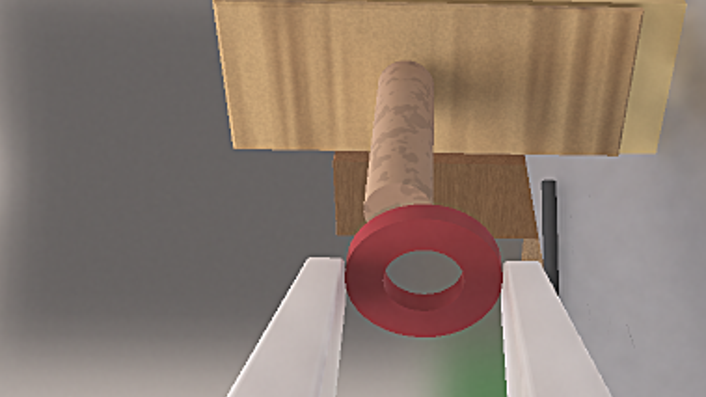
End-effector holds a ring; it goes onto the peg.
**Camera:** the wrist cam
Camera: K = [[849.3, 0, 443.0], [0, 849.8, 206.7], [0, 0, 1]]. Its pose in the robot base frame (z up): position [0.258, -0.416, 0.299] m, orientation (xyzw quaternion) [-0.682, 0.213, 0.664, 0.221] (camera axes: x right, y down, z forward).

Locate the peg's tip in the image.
[398, 212]

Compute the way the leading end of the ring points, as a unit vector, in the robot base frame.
[-0.30, 0.95, 0.00]

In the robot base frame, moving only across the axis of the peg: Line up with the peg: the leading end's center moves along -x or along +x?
+x

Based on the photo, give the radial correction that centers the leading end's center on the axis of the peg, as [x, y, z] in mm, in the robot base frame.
[2.5, 0.8, 5.0]

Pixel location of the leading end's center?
[424, 264]

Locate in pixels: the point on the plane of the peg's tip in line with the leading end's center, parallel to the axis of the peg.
[424, 224]

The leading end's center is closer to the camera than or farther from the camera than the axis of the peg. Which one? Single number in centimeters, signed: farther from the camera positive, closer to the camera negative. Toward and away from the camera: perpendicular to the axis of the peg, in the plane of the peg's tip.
0.25

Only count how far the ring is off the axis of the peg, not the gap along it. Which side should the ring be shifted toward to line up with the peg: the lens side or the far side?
the lens side

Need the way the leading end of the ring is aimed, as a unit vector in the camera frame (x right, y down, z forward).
[-0.01, -0.60, 0.80]

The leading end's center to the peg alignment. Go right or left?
Left

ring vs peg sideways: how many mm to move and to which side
5.0 mm, left

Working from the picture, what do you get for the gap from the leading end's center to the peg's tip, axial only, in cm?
1.19
